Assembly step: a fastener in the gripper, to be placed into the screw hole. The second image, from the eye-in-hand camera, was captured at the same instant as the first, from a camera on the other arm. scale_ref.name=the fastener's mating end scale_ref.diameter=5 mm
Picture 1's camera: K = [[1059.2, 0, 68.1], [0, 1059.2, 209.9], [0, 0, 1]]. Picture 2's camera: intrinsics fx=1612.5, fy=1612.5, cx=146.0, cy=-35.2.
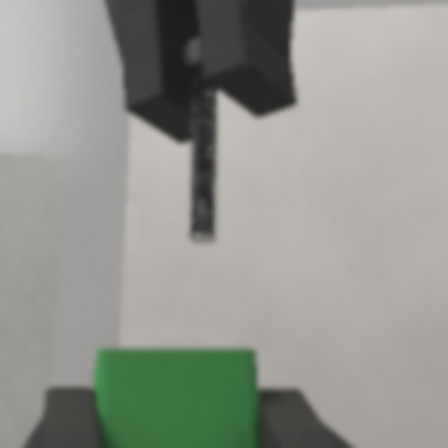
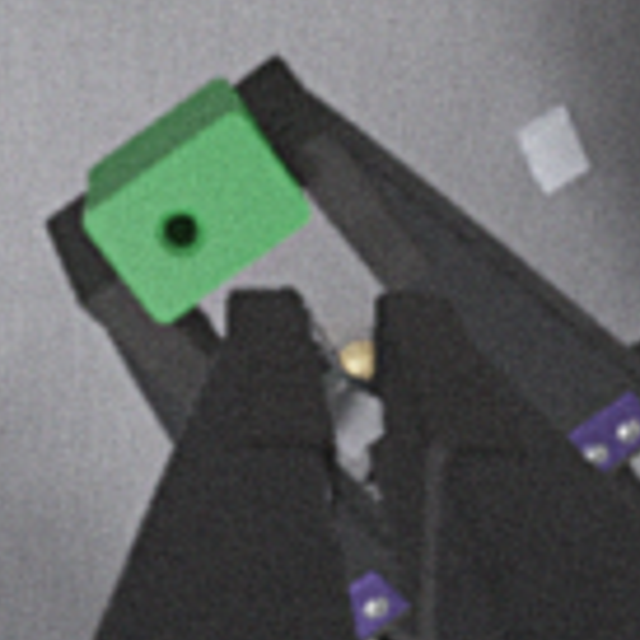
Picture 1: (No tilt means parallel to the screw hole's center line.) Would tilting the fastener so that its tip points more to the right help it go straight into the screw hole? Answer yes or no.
yes
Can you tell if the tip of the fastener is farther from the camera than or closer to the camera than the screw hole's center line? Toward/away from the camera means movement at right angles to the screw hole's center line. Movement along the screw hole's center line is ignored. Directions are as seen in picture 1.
closer
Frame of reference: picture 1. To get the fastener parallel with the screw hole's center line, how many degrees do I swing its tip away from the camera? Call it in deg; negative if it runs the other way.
-2
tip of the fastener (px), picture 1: (202, 240)
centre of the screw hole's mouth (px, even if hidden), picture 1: (154, 360)
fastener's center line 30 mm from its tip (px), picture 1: (205, 88)
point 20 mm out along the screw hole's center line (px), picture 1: (151, 255)
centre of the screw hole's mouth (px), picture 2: (181, 232)
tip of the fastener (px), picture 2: (284, 300)
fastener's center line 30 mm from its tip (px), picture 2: (333, 389)
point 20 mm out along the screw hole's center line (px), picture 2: (190, 278)
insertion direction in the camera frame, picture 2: [-0.04, -0.14, 0.99]
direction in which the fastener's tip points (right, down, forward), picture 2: [-0.10, -0.13, 0.99]
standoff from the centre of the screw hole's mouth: 20 mm
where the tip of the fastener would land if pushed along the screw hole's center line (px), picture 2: (268, 254)
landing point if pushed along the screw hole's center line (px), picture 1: (206, 347)
